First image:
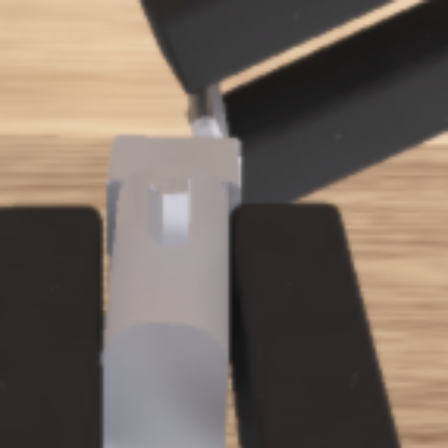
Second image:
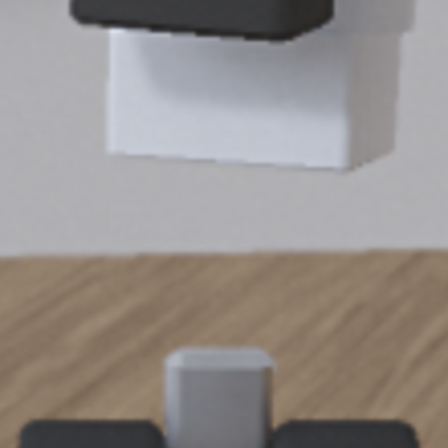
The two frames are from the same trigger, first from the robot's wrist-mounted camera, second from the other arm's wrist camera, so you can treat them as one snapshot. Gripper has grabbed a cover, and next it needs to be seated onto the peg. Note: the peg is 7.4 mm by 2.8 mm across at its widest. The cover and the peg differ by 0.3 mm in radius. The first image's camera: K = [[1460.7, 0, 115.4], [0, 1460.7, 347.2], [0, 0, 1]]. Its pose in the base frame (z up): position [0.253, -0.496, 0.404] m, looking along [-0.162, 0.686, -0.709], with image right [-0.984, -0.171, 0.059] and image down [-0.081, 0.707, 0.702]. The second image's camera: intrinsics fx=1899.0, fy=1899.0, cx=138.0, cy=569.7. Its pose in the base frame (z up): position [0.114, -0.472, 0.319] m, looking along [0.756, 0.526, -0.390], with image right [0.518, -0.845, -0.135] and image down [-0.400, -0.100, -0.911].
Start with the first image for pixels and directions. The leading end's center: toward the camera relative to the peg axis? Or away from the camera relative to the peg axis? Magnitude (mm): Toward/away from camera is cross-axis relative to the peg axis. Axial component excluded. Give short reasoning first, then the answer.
The first image: leading end at (174, 209), peg at (212, 150)
The second image: leading end at (253, 154), peg at (219, 351)
Let g be the gap along the axis, d the offset away from the first image's camera, and s the offset to the right in the first image
s ≈ -4.5 mm
In the first image it looks 5.1 mm out along the axis: 0.5 g + 0.87 d + 0.03 s = 5.1
In the second image it looks 13.1 mm out along the axis: 0.96 g + 0.06 d - 0.29 s = 13.1
Solving: g = 12.4 mm, d = -1.1 mm
Answer: toward, 1.1 mm

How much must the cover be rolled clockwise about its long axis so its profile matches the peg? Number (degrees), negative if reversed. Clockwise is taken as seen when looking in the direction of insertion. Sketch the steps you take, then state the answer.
Across its leading end, its midline runs from (112, 208) to (236, 211)
Matched to the peg, that would run from (117, 227) to (233, 192)
So it's rolled about 21° clockwise
Answer: -21

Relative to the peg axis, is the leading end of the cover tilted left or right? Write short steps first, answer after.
Leading end at (174, 209)
30 mm back along its center line: (164, 409)
If it were straight, that would be at (192, 406)
The difference has a component of 28.0 px left
At about 12.35 px/mm, that's 28.0 / 12.35 = 2.3 mm
Its rear end leans asin(2.3 / 30) = 4° that way, so its leading end points right
Answer: right
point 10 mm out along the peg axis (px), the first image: (219, 201)
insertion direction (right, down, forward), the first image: [-0.02, -0.61, 0.80]
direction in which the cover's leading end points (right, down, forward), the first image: [0.06, -0.61, 0.79]
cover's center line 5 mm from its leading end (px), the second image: (256, 77)
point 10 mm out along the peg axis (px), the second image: (222, 204)
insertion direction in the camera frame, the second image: [0.00, 0.92, 0.40]
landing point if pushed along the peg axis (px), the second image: (249, 334)
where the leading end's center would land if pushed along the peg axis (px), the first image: (169, 146)

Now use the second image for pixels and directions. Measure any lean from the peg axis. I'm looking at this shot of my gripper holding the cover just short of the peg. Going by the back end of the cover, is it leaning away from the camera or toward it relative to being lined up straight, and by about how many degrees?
Away from the camera, 4°

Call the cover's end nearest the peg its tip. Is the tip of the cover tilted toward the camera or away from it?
toward
